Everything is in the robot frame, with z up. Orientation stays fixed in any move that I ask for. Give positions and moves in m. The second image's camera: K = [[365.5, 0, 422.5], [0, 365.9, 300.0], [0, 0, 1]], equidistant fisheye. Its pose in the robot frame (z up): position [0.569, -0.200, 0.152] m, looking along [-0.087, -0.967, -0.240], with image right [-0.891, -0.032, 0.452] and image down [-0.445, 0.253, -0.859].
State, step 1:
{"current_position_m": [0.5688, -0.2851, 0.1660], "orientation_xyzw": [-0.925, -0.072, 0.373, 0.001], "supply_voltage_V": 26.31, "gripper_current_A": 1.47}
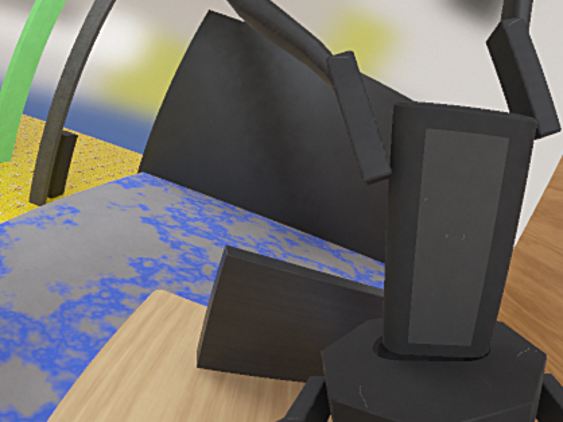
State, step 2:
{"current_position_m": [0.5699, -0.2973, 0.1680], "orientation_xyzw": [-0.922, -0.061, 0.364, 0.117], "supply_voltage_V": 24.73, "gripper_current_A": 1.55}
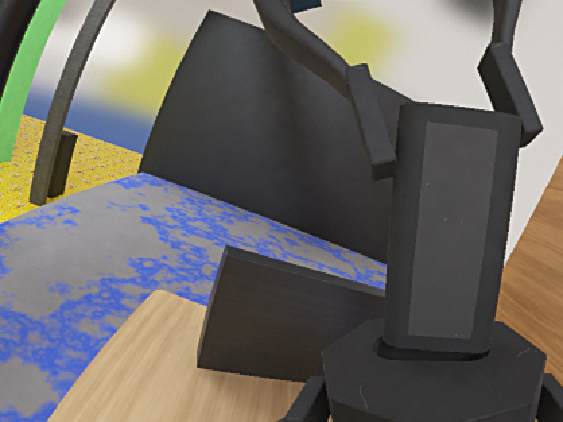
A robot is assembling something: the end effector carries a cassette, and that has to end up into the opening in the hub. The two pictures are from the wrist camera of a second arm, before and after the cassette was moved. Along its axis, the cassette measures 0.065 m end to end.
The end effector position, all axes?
[0.5699, -0.2973, 0.1680]
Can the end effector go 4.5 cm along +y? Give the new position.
[0.5699, -0.2523, 0.1680]
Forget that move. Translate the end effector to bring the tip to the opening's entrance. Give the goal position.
[0.5701, -0.3000, 0.1652]
